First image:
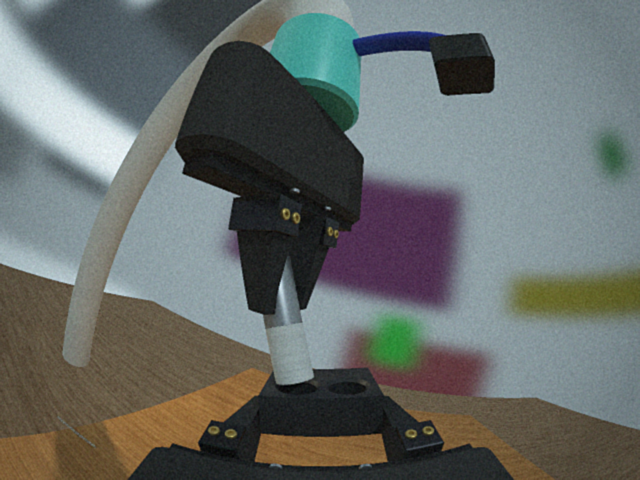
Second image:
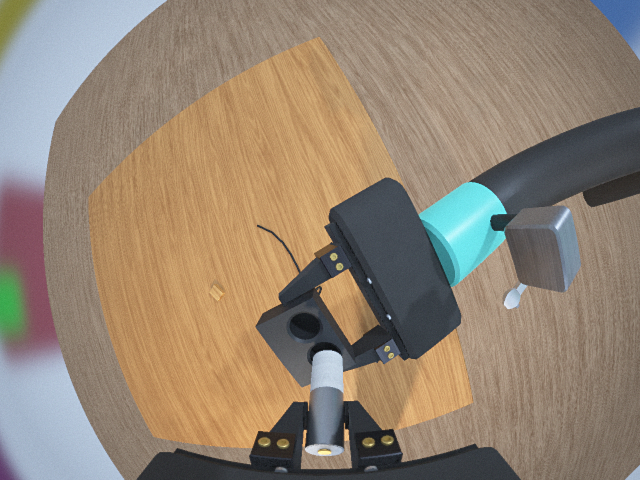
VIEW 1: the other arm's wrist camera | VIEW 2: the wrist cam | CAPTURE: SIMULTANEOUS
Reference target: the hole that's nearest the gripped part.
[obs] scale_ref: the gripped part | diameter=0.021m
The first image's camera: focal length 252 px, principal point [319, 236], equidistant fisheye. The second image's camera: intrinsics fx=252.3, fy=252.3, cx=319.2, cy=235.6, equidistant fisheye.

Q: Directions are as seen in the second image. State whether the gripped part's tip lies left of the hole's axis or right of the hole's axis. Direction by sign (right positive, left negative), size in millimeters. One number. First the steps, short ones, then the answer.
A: Leading end at [327, 359], hole at [324, 356]
Gap along the axis ≈ 4.3 mm
Pushed straight in, it lands at [327, 356]
Its miss has a component of 3.3 px right
Scale that way ≈ 1.38 px/mm
Offset = 3.3 / 1.38 = 2.4 mm
=> 2.4
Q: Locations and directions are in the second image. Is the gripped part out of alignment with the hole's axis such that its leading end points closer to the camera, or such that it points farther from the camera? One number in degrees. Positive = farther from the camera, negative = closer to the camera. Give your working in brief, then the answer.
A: If it were straight, the gripped part would be seen about 35° from end-on
It's seen about 49° from end-on
Its back end leans 49 - 35 = 14° farther from the camera, so its leading end points closer to the camera
=> -14
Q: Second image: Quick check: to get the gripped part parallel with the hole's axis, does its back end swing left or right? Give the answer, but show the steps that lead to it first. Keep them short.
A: Leading end at [327, 359]
50 mm back along its center line: [325, 420]
If it were straight, that would be at [328, 408]
The difference has a component of 3.3 px left
At about 1.8 px/mm, that's 3.3 / 1.8 = 1.8 mm
Its back end leans asin(1.8 / 50) = 2° that way, so its leading end points right
=> Right
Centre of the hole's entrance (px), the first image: [297, 385]
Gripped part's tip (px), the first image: [295, 380]
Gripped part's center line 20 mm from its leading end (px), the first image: [287, 345]
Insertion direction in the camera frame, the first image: [0.00, 0.98, -0.19]
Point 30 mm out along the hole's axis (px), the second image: [324, 382]
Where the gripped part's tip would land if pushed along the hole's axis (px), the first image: [295, 387]
